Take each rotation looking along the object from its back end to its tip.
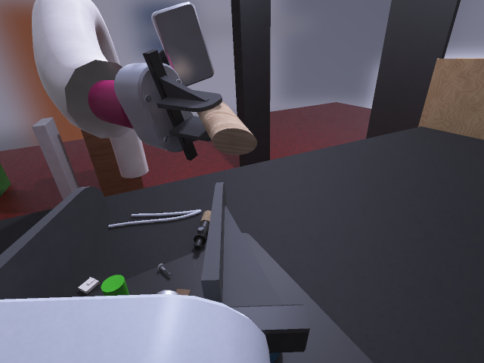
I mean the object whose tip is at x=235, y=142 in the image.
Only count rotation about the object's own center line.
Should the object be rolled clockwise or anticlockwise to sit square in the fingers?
Clockwise
